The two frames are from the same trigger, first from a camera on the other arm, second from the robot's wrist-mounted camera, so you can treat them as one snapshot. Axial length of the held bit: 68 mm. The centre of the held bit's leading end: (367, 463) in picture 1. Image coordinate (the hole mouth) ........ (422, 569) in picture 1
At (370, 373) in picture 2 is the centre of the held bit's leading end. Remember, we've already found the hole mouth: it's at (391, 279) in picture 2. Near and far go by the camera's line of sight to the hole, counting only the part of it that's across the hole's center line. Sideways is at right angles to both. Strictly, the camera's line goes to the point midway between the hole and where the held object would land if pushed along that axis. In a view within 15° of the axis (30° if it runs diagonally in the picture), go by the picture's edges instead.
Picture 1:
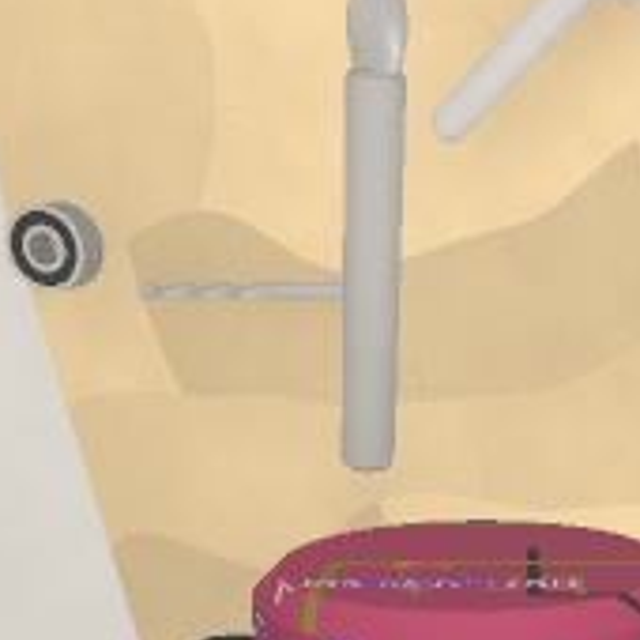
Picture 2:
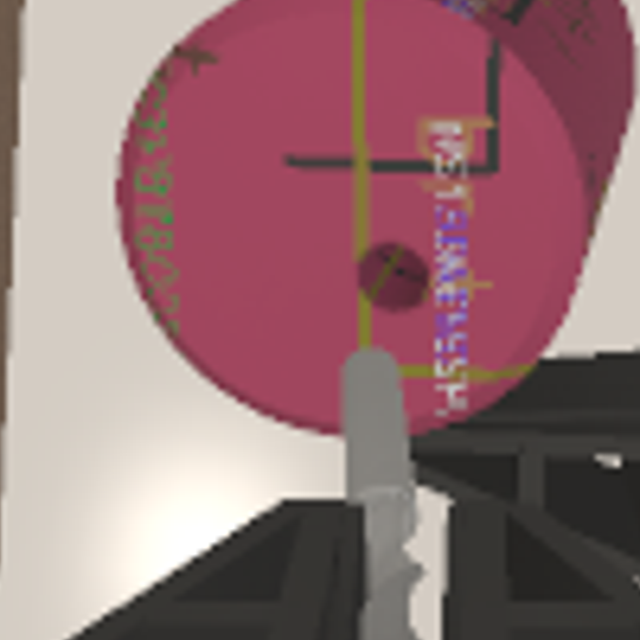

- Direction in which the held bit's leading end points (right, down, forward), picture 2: [-0.06, -0.26, 0.96]
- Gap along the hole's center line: 9.2 mm
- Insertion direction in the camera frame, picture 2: [0.17, -0.33, 0.93]

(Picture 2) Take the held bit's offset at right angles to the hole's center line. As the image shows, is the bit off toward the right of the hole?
Yes

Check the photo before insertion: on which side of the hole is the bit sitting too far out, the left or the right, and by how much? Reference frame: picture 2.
The right, 2.3 mm

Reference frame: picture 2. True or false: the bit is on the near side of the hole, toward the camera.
False

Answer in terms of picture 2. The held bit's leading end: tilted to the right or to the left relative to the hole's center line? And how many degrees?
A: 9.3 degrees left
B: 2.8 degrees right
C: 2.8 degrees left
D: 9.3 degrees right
A
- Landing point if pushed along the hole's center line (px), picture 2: (393, 331)
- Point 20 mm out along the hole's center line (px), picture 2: (336, 371)
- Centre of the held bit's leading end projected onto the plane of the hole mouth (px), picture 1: (371, 569)

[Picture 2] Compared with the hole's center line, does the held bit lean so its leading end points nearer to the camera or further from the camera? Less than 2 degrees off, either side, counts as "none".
Further

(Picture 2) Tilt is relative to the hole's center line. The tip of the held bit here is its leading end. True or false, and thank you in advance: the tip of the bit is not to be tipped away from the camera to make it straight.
True
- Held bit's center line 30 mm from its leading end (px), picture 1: (375, 81)
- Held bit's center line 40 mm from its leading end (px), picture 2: (387, 581)
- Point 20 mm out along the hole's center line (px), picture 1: (417, 334)

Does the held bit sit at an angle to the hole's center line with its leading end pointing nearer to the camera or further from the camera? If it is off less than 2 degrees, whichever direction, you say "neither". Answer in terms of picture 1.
Further

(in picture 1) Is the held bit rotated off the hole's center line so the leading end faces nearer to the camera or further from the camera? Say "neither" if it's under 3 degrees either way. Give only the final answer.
Further

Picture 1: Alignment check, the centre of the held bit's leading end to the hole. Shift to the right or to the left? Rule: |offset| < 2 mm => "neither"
Right
